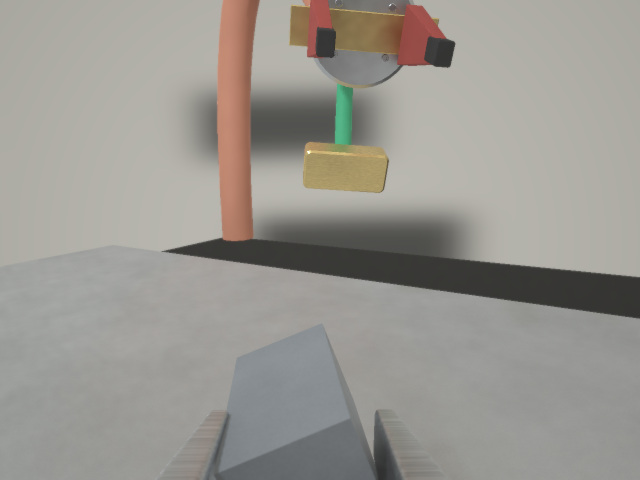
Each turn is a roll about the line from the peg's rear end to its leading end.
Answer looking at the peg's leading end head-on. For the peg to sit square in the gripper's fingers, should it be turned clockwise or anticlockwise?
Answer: Anticlockwise
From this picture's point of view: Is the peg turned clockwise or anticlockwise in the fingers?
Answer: Anticlockwise
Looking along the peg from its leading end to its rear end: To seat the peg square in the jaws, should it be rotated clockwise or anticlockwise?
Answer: Anticlockwise
